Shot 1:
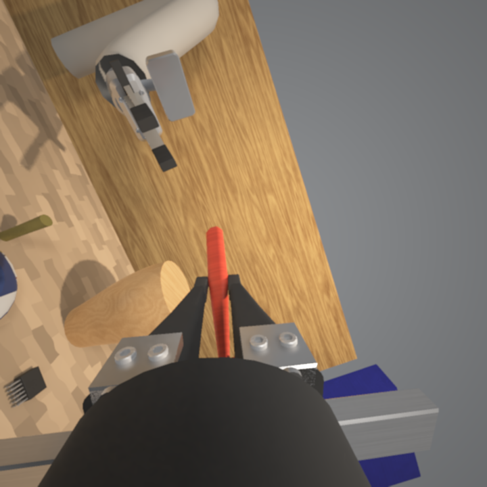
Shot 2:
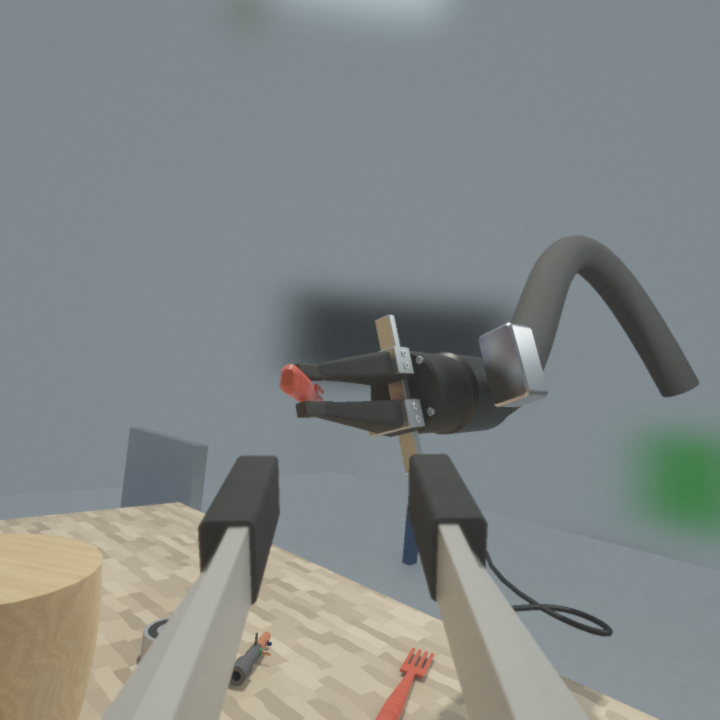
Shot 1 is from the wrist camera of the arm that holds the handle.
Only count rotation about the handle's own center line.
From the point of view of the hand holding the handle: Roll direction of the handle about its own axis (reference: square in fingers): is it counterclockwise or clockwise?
counterclockwise
